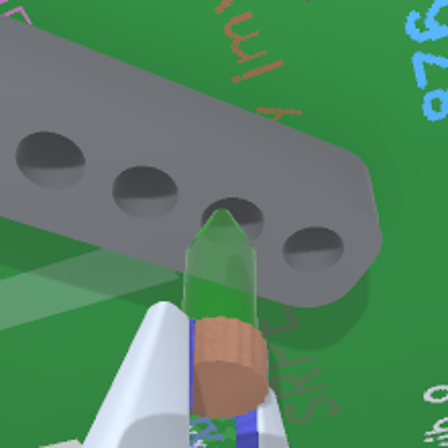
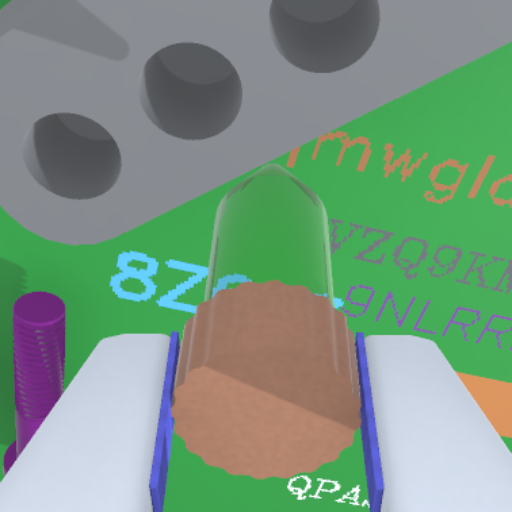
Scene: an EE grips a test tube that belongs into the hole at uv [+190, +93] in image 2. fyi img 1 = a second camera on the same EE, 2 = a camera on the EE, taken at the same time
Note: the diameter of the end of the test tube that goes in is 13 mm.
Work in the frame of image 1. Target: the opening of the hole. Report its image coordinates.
[232, 223]
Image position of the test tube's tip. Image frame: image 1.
[221, 214]
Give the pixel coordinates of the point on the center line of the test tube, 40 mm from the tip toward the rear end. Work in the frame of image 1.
[217, 380]
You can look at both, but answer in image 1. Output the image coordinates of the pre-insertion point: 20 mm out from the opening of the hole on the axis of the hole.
[232, 288]
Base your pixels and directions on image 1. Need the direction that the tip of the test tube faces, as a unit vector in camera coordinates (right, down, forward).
[0.01, -0.78, 0.62]
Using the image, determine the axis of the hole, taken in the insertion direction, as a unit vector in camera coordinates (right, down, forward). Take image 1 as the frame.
[0.00, -0.77, 0.64]
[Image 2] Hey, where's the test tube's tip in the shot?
[272, 174]
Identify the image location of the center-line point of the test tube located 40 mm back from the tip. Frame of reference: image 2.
[266, 400]
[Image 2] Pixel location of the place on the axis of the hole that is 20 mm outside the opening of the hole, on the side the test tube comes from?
[176, 168]
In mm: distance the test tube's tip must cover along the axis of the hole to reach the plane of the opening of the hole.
11.8 mm
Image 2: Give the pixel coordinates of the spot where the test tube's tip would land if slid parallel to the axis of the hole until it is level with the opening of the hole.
[272, 131]
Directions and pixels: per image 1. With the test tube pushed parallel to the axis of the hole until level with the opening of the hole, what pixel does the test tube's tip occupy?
[222, 177]
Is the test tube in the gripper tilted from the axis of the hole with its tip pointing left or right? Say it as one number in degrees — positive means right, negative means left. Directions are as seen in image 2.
1
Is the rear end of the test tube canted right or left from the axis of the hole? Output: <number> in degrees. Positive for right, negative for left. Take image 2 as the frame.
-1
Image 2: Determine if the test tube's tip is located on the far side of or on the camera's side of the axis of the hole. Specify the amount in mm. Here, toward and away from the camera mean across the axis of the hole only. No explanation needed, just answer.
far side, 4.3 mm
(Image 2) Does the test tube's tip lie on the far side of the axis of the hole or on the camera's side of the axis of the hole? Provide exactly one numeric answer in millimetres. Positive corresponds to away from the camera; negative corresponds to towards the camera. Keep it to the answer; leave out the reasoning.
4.3
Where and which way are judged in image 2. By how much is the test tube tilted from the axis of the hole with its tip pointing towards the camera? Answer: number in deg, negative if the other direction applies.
-1
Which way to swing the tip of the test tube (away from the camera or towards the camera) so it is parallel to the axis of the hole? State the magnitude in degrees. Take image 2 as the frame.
towards, 1 deg
